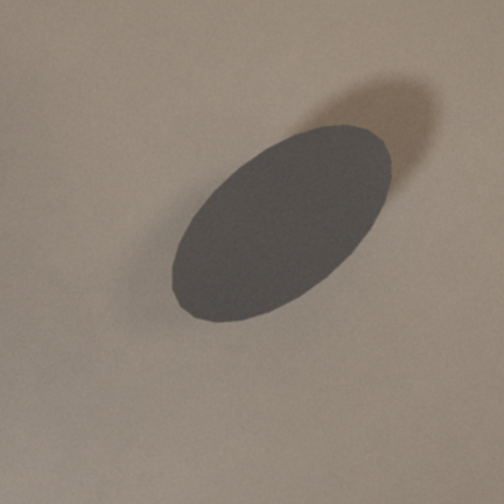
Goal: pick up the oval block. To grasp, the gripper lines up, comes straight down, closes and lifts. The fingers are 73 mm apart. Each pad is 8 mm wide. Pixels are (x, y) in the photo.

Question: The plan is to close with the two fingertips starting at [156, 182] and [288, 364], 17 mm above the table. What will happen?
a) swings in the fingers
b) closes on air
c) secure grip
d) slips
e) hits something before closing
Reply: c
